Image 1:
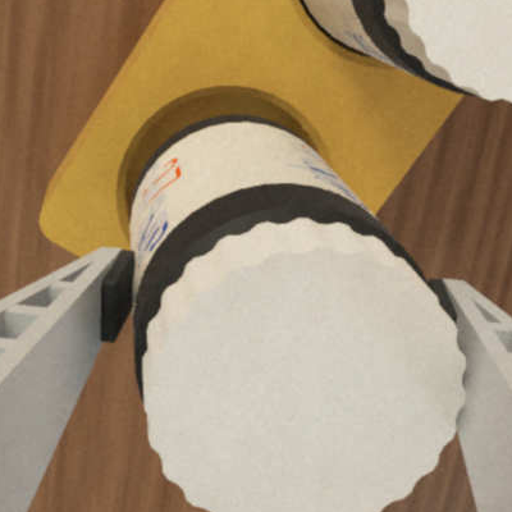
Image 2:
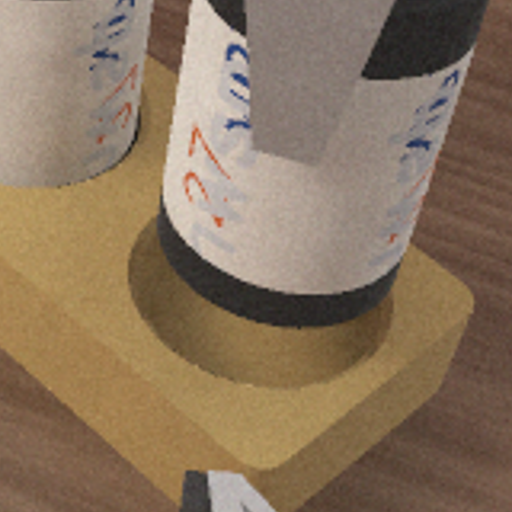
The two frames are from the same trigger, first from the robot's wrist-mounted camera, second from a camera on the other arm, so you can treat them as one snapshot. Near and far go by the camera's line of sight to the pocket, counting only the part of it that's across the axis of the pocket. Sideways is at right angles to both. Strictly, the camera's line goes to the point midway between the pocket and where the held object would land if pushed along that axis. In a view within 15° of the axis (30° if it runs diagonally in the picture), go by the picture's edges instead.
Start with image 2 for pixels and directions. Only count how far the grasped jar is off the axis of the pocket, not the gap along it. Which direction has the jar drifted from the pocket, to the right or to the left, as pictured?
It has drifted to the right.
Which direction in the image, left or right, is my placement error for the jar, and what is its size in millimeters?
Right, 1.0 mm
